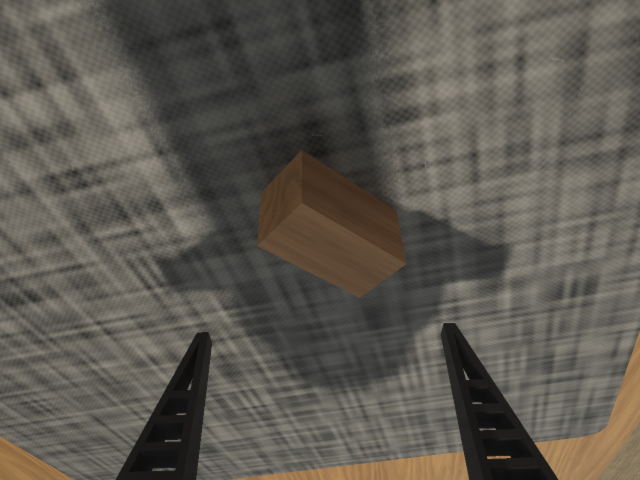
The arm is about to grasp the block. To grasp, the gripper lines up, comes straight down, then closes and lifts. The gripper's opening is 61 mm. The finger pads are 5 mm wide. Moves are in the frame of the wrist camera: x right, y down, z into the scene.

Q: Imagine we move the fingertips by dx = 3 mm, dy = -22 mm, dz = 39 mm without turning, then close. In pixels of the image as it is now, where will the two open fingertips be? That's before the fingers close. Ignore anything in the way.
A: [243, 249] and [424, 243]

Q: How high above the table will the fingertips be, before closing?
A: 23 mm

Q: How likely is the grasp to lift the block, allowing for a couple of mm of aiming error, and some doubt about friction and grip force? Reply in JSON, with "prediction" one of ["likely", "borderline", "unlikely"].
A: {"prediction": "likely"}
